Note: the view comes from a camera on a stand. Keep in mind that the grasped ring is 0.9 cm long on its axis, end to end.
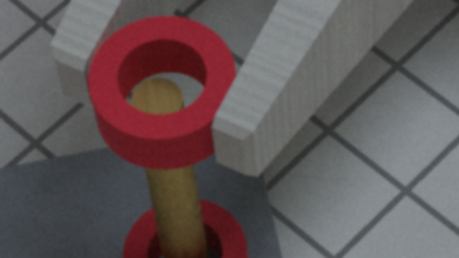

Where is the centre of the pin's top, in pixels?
(157, 99)

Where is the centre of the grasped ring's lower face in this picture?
(167, 109)

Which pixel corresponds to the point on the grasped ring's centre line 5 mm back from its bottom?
(164, 91)

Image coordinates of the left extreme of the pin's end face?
(131, 103)

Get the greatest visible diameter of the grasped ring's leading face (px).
144

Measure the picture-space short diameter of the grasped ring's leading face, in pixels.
120

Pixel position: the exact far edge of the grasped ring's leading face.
(157, 51)

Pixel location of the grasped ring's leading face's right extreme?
(238, 96)

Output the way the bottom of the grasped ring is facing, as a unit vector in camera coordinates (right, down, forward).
[0.01, 0.53, 0.85]

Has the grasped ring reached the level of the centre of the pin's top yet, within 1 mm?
Yes

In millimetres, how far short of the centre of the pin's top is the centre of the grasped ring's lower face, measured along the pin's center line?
0.2 mm

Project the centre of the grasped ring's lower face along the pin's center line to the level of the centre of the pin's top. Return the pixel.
(167, 109)

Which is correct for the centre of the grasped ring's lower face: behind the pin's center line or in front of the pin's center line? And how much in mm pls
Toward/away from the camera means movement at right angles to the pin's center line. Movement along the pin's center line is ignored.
2.3 mm in front

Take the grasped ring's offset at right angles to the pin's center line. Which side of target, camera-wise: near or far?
Near.

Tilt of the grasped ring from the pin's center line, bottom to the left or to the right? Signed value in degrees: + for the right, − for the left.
0
